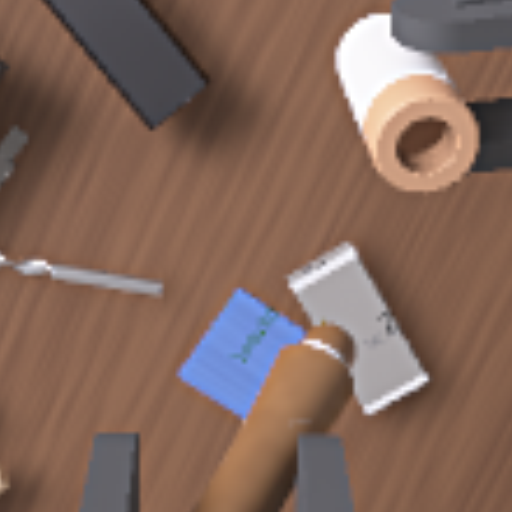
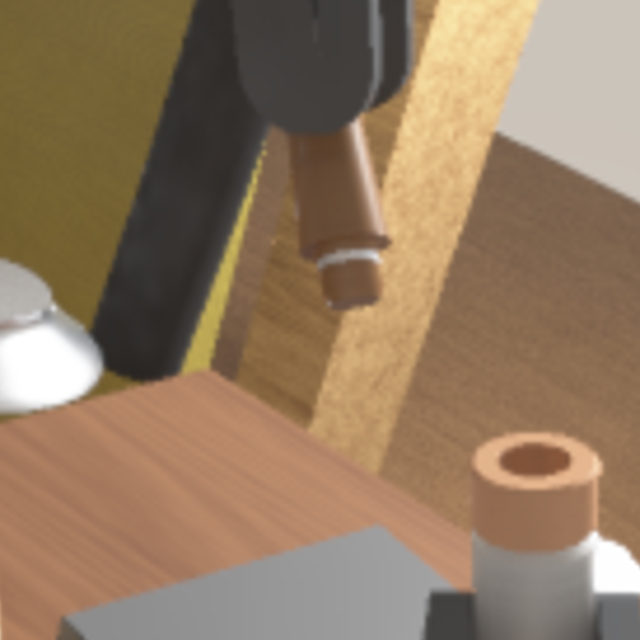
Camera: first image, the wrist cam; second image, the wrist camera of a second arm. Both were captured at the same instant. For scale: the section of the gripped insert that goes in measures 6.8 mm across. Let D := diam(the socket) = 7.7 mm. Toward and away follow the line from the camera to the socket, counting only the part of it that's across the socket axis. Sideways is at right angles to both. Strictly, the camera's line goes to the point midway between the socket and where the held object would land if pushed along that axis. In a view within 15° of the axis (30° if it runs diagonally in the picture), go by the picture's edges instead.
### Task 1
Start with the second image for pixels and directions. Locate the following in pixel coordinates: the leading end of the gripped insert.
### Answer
(355, 303)
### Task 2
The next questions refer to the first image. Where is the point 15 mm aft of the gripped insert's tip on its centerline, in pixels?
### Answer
(284, 427)
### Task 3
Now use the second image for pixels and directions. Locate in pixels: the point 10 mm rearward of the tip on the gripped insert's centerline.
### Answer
(339, 215)
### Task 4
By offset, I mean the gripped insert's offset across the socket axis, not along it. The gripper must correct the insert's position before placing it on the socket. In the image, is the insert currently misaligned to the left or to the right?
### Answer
To the left
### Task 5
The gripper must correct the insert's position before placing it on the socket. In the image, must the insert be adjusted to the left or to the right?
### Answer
To the right
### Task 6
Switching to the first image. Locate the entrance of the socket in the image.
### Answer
(426, 146)
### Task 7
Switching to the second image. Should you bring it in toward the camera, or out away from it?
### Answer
In toward the camera
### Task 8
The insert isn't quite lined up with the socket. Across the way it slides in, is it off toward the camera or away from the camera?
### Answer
away
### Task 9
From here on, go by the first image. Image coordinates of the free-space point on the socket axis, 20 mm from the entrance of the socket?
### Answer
(465, 223)
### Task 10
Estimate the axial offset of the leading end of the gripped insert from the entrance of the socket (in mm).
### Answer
12.4 mm
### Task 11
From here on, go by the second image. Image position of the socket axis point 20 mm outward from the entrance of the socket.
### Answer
(534, 274)
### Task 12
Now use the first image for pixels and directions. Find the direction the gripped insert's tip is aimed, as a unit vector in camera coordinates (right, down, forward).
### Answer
[0.44, -0.63, 0.64]
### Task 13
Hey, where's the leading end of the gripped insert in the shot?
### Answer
(334, 340)
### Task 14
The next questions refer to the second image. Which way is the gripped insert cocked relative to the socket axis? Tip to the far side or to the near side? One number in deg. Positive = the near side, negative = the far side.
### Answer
+32
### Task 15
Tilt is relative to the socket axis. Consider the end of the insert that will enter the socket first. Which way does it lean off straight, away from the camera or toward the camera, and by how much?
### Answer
Toward the camera, 32°
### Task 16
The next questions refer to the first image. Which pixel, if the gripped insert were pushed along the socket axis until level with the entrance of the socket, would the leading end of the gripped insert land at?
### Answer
(321, 287)
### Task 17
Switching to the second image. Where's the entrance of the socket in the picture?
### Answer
(534, 459)
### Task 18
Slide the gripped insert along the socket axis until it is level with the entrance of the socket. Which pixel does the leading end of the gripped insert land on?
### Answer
(362, 406)
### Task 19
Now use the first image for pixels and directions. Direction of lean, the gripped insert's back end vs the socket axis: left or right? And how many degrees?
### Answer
left, 33°
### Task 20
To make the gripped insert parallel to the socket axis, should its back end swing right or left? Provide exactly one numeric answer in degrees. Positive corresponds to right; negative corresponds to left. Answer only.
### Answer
+33
